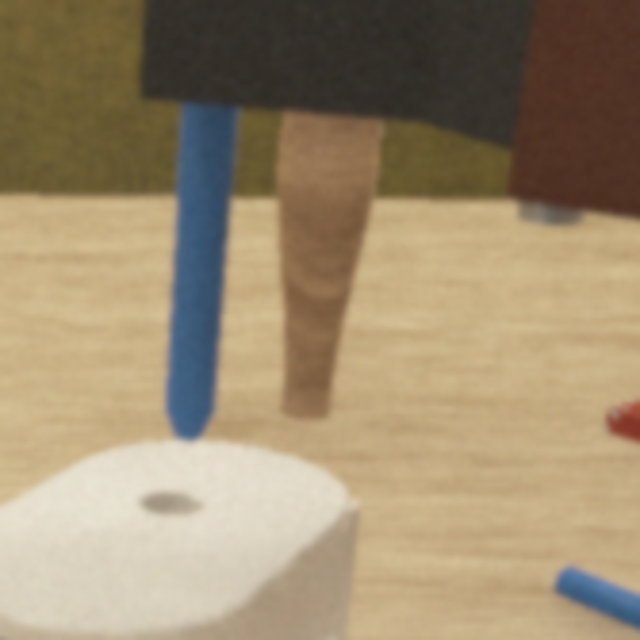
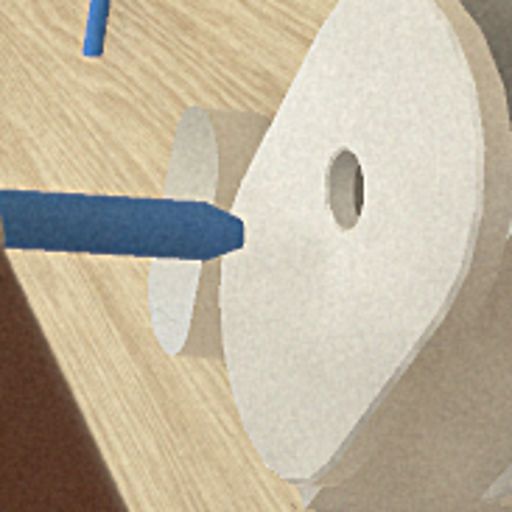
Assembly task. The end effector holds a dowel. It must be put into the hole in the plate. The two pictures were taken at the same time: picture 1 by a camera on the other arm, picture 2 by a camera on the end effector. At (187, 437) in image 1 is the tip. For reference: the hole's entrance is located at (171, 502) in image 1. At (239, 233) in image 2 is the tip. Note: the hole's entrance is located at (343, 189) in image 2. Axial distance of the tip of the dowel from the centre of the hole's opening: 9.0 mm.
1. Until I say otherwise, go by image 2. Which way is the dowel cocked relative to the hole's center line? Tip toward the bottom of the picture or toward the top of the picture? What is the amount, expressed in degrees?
2 deg up

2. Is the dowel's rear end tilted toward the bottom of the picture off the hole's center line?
yes
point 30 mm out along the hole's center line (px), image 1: (186, 215)
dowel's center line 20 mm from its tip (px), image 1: (201, 238)
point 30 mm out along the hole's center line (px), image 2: (8, 154)
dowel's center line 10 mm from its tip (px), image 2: (127, 226)
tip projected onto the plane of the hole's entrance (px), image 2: (339, 243)
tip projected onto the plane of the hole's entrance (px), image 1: (183, 519)

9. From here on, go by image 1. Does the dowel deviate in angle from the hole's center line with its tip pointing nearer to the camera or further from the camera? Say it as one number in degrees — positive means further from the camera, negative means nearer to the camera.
2
